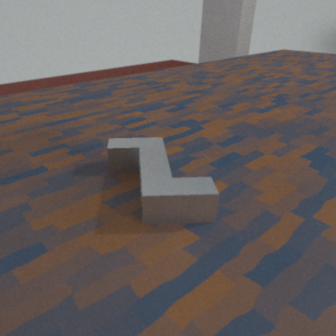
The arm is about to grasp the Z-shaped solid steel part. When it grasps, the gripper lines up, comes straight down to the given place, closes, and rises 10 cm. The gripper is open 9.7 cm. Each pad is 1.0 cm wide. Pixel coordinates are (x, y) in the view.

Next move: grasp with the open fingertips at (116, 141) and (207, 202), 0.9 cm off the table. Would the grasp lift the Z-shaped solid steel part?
No.
